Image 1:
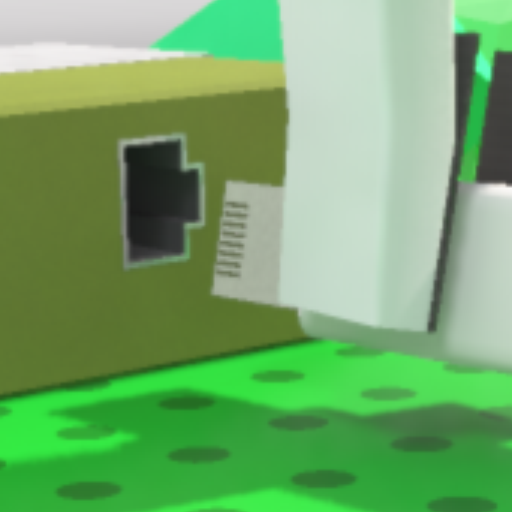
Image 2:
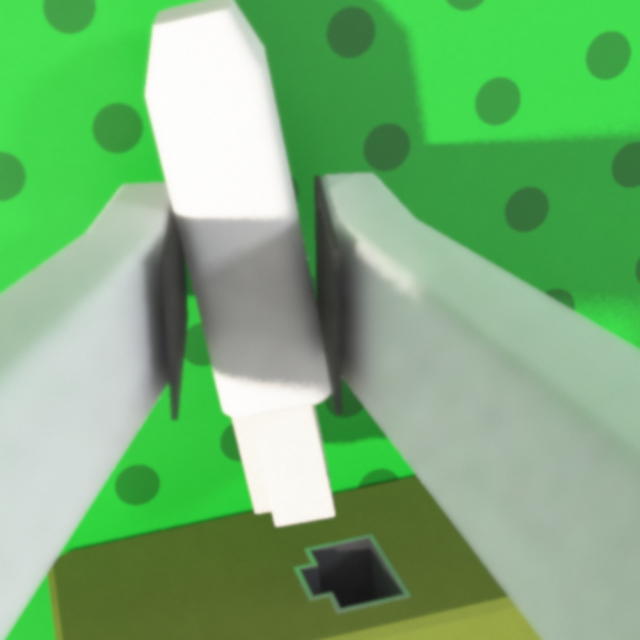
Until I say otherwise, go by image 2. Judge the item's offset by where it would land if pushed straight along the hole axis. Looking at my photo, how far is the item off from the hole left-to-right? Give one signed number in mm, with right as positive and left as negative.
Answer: -5.0 mm
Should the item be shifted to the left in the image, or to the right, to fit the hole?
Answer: It should be shifted to the right.
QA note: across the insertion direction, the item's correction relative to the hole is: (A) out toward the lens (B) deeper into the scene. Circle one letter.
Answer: A
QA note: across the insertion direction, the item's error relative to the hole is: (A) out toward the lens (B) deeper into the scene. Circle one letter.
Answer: B
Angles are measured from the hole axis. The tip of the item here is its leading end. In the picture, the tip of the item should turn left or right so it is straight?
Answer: left
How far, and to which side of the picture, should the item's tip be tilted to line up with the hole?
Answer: 5.0° to the left
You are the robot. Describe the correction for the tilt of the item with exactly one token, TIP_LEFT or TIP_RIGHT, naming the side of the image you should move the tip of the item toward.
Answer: TIP_LEFT
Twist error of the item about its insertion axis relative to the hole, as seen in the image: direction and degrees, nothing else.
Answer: clockwise 12.3°
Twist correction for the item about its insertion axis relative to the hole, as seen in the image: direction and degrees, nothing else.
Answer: counterclockwise 12.3°
